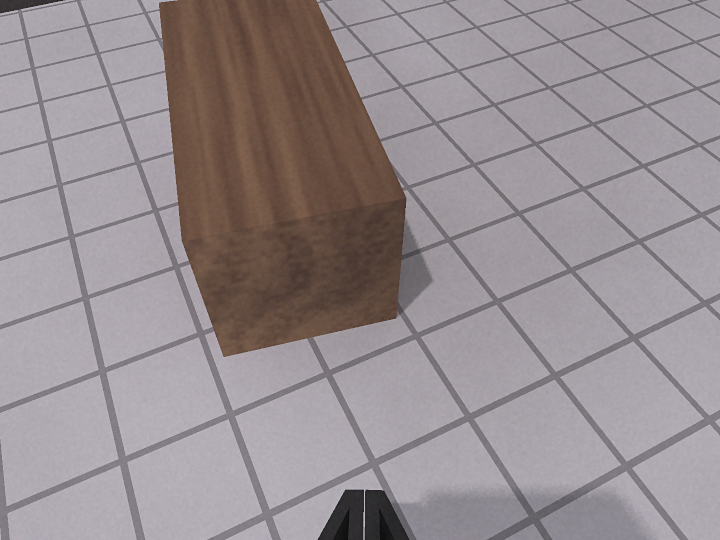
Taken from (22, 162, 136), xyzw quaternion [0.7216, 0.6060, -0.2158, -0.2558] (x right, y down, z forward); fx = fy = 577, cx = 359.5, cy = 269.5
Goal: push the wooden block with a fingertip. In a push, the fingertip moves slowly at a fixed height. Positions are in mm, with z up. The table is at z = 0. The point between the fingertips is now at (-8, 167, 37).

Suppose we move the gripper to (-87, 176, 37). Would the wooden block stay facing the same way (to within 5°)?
No.

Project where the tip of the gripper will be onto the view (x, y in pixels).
(340, 180)

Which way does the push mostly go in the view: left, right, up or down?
up

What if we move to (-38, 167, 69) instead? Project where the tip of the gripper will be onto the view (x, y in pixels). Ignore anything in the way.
(331, 243)

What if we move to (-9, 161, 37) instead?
(325, 505)

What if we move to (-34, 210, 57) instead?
(576, 270)

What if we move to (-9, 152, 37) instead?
(271, 515)
